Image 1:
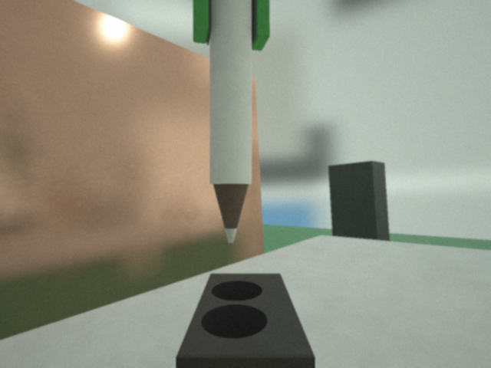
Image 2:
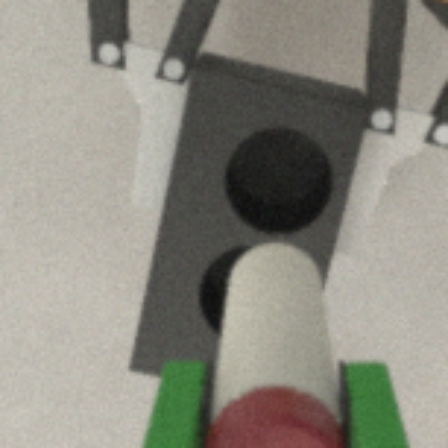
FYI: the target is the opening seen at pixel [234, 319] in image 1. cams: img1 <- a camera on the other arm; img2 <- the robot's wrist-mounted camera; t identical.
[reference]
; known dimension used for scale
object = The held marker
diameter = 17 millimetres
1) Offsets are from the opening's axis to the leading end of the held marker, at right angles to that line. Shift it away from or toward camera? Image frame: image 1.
Toward
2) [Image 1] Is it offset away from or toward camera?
Away
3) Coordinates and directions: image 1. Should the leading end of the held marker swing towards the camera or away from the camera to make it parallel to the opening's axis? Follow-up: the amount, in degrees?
Towards, 1°
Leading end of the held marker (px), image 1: (230, 242)
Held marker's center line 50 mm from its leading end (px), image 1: (230, 119)
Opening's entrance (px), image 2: (278, 181)
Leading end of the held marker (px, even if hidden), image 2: (275, 258)
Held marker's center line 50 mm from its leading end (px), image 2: (275, 330)
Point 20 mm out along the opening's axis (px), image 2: (278, 199)
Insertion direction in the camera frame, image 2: [0.00, -0.31, 0.95]
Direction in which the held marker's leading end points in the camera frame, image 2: [0.00, -0.31, 0.95]
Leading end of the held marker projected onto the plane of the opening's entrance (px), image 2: (276, 230)
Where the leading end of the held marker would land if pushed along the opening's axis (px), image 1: (230, 305)
